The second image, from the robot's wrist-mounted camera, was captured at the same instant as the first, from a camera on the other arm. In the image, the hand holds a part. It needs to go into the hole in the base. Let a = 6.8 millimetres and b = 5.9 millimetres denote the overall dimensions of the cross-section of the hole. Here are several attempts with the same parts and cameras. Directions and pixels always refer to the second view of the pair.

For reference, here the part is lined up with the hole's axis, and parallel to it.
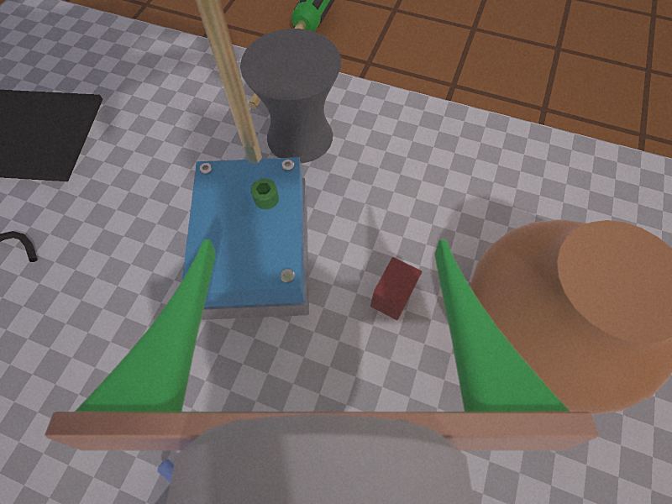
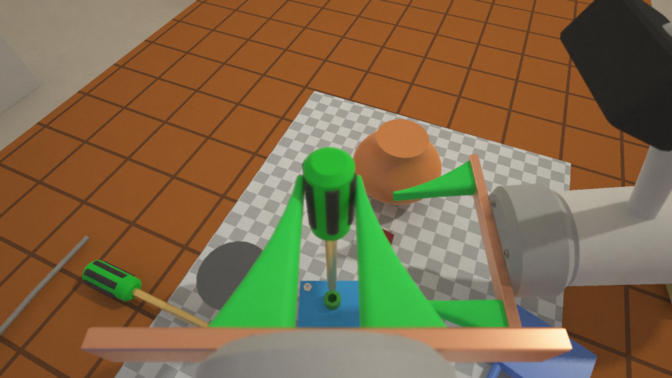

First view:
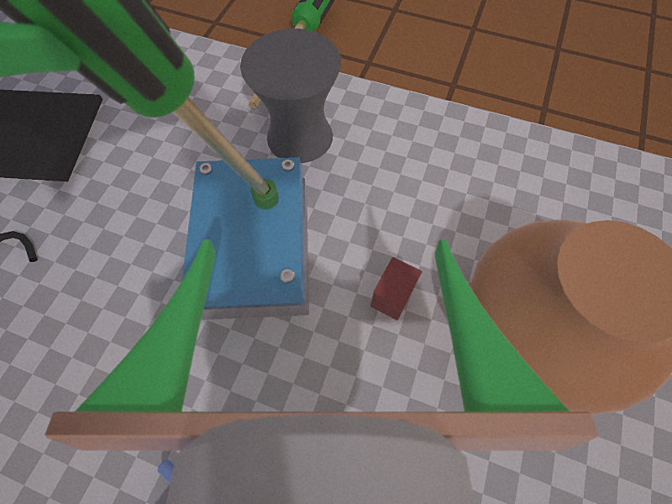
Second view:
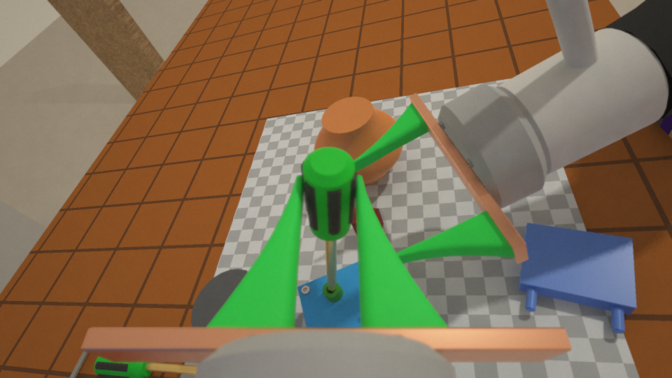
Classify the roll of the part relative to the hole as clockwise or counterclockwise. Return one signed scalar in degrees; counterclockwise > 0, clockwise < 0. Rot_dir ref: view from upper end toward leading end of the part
-12

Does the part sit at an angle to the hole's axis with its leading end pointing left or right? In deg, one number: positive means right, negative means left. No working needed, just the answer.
-17

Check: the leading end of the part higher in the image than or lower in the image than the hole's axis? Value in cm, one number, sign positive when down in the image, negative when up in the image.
-0.04
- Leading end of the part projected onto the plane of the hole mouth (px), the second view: (332,287)

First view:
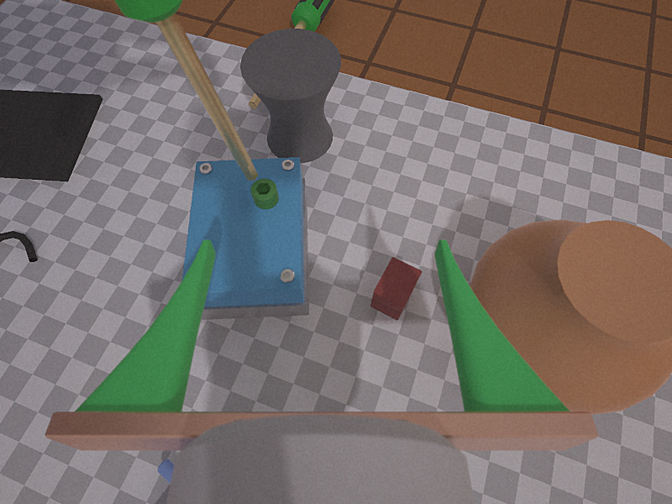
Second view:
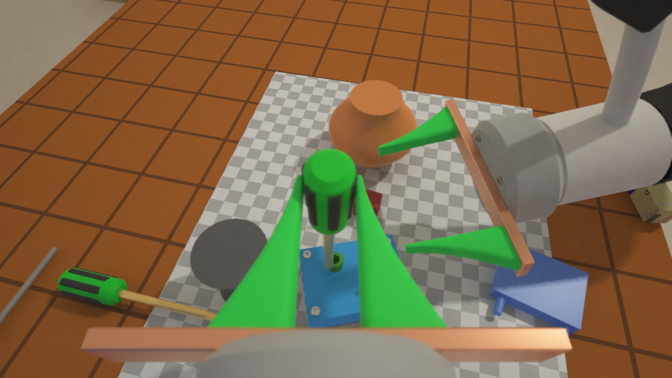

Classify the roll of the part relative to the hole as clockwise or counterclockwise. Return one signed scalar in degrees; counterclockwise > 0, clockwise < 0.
-5

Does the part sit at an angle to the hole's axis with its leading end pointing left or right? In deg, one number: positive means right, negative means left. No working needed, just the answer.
-1

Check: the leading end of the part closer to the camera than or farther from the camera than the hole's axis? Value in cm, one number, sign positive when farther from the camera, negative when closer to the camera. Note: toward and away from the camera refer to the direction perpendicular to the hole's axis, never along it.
-0.54
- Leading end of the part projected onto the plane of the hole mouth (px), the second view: (328,267)

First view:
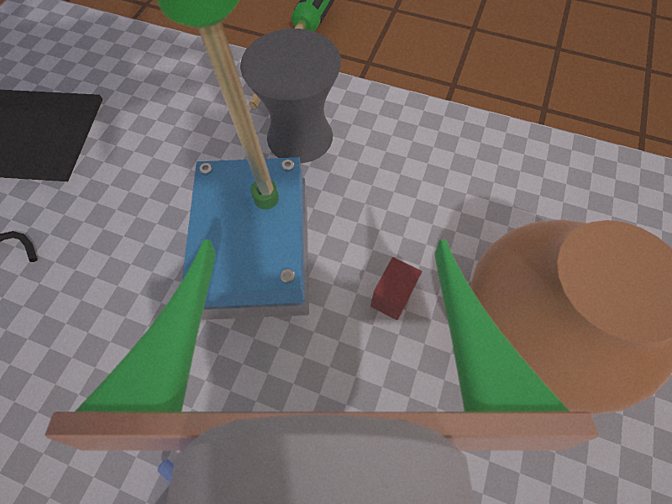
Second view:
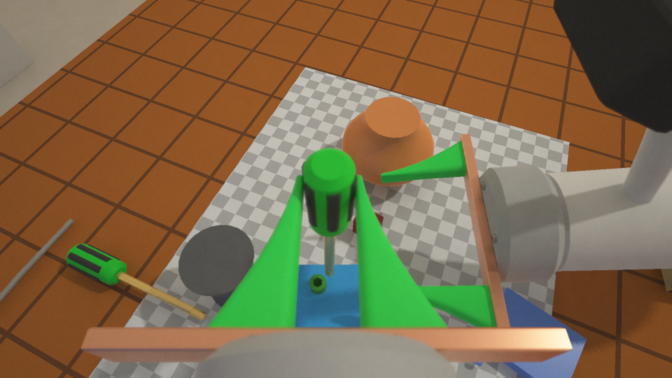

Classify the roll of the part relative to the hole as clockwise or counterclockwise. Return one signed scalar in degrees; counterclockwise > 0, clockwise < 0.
3

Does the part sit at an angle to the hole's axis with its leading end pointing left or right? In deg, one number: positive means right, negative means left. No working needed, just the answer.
-1

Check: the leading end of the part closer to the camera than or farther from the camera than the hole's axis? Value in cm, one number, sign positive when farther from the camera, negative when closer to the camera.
0.22
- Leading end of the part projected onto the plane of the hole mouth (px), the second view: (329,277)
